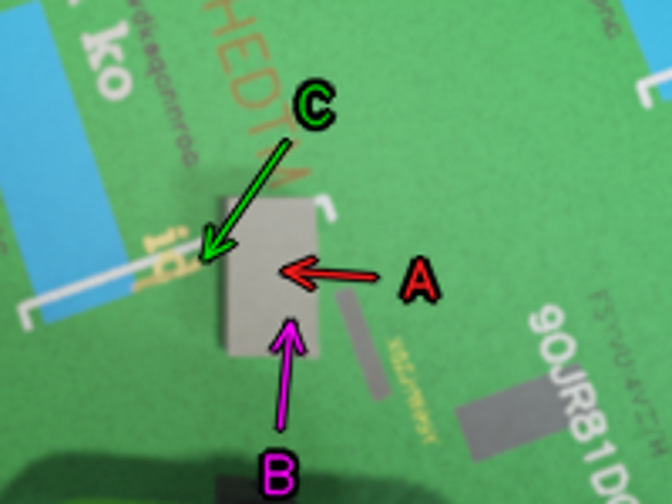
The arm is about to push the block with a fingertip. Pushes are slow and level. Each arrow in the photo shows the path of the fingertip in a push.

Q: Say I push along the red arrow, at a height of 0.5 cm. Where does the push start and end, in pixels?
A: From (374, 277) to (285, 271)

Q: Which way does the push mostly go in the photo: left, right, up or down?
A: left

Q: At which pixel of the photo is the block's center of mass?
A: (267, 272)

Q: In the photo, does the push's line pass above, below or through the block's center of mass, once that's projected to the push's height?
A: Through it

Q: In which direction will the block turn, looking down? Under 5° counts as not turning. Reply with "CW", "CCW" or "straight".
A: straight
